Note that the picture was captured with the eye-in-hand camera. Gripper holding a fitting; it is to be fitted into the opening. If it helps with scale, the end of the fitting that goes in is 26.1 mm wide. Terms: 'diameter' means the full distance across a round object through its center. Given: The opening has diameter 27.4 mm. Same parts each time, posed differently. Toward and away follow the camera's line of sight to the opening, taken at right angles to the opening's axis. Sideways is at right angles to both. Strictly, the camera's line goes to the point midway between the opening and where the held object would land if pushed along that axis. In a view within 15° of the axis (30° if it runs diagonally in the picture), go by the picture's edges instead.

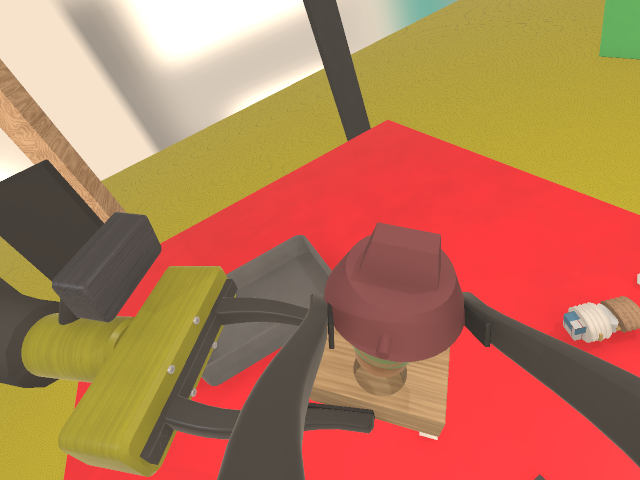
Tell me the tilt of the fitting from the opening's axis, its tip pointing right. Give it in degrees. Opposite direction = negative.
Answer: -3
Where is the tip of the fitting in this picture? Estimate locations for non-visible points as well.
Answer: (381, 352)
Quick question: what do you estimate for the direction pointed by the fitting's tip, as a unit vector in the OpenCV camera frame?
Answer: [0.01, 0.71, 0.70]

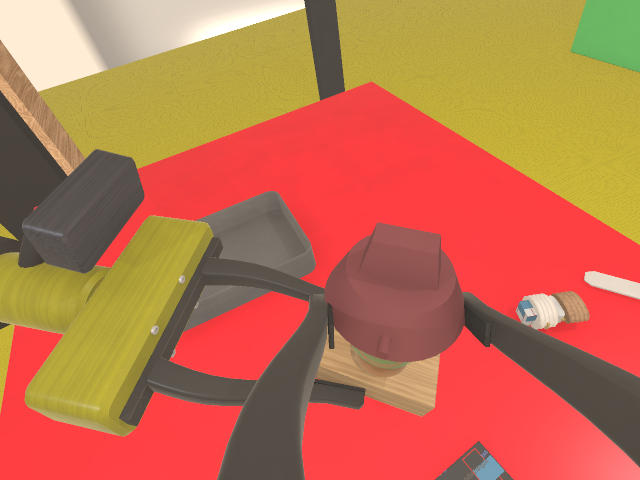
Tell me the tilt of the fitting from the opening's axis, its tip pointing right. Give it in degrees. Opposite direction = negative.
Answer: 8
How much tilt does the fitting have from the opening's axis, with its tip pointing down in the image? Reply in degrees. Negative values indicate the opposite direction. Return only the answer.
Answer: 7
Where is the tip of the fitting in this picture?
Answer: (381, 352)
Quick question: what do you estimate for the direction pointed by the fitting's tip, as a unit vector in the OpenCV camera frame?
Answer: [0.01, 0.71, 0.70]

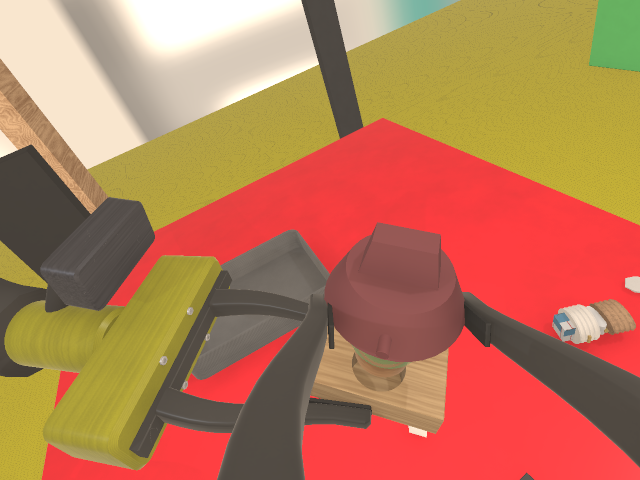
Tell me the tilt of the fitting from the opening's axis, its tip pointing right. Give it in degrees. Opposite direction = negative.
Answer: 0
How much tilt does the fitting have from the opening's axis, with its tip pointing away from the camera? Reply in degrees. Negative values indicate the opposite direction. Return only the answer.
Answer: 0
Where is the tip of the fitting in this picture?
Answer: (381, 352)
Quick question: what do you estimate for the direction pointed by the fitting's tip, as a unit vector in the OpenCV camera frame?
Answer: [0.01, 0.71, 0.70]

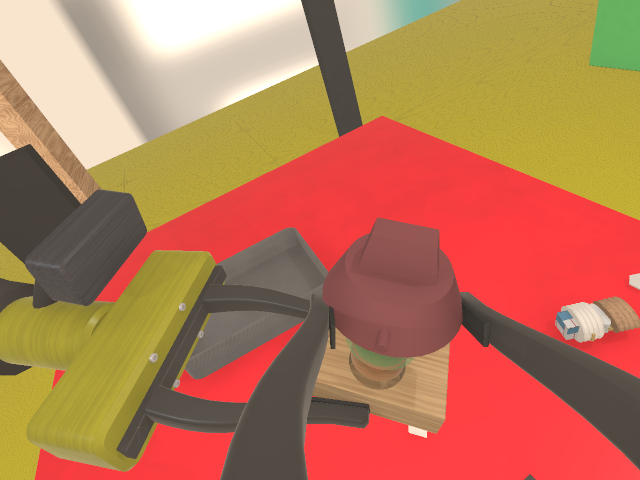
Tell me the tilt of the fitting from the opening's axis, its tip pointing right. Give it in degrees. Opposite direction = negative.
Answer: -1
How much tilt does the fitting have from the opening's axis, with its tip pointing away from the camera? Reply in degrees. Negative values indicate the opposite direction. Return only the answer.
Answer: -4
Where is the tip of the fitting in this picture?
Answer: (377, 356)
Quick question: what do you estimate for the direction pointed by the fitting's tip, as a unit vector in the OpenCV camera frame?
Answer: [-0.02, 0.75, 0.66]

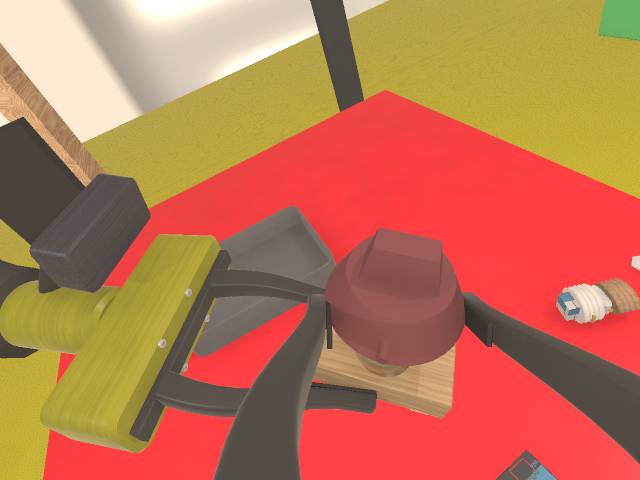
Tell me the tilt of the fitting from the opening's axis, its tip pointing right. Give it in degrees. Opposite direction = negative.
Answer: 0
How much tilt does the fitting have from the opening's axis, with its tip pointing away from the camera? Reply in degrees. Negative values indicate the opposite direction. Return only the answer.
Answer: 0
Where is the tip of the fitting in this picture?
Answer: (380, 347)
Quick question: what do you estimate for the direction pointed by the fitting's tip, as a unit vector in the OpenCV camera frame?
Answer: [0.01, 0.66, 0.75]

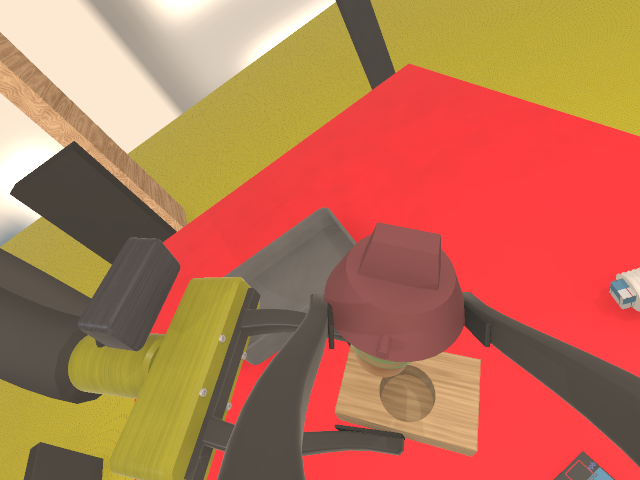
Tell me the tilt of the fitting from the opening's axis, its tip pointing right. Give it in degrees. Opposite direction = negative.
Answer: -10
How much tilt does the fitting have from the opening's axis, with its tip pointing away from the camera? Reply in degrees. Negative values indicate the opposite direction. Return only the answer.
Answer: -8
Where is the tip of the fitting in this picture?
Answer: (381, 352)
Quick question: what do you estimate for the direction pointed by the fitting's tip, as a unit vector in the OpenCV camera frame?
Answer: [0.01, 0.71, 0.70]

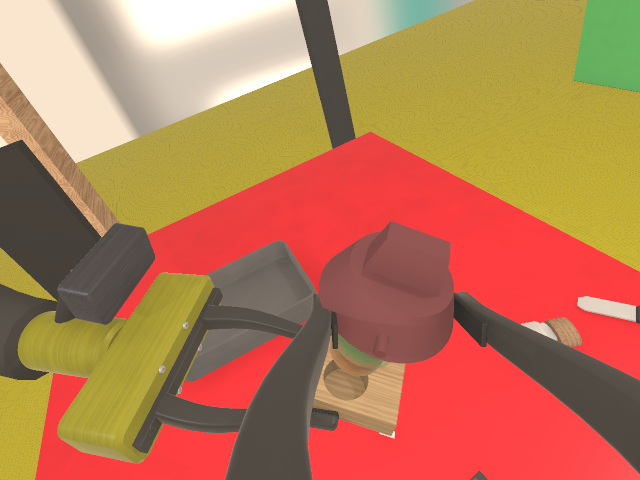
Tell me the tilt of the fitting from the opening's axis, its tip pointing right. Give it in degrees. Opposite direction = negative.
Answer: -10
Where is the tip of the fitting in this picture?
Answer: (355, 351)
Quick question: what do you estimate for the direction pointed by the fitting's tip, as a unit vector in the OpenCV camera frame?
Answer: [-0.21, 0.69, 0.70]
